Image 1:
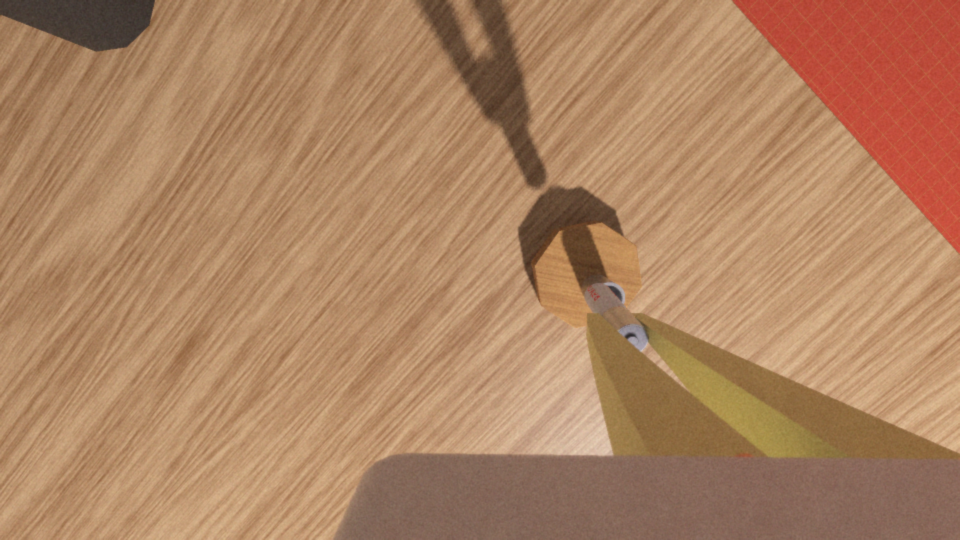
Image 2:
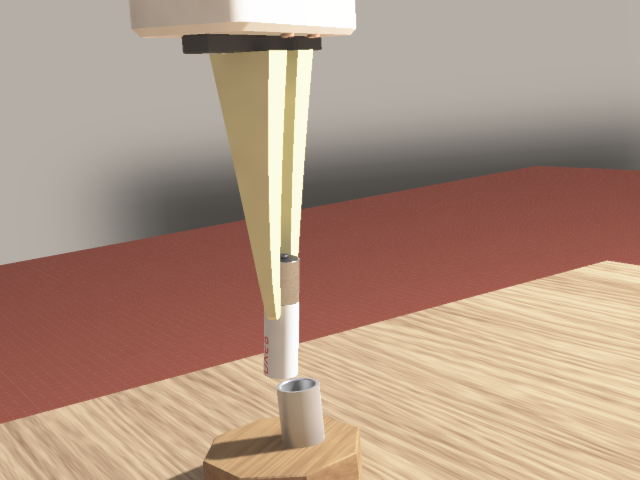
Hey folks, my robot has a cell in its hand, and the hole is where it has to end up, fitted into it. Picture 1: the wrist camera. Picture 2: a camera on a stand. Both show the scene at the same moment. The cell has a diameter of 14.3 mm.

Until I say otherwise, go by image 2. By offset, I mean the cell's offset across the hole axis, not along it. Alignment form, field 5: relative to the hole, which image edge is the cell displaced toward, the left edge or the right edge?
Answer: Left edge
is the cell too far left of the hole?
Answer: yes
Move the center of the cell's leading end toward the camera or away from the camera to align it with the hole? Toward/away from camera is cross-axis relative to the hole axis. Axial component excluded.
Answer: away
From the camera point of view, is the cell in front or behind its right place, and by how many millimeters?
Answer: In front, 7.0 mm
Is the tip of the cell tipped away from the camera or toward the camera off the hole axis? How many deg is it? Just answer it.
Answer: away, 3°
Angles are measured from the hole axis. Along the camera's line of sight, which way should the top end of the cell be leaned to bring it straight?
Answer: Away from the camera
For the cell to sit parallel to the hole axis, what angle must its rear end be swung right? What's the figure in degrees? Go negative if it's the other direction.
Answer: -7
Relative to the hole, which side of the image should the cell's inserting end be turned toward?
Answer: Right
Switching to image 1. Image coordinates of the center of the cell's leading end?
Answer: (597, 295)
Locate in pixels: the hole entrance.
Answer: (608, 298)
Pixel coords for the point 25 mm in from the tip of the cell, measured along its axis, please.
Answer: (611, 314)
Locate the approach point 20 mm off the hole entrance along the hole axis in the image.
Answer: (621, 308)
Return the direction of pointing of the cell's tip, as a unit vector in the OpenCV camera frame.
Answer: [0.03, -0.30, 0.95]
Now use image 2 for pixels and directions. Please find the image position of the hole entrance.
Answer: (297, 384)
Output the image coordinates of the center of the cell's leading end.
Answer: (280, 373)
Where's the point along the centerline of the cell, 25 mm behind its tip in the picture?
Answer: (281, 316)
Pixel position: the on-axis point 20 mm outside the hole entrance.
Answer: (292, 339)
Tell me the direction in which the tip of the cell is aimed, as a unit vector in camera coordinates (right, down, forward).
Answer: [-0.02, 0.97, 0.22]
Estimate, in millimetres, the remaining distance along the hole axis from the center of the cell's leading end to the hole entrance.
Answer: 8.1 mm
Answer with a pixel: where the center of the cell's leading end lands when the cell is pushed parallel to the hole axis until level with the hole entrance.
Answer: (282, 392)
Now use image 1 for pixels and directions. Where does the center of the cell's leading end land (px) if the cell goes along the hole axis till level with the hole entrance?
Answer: (593, 291)
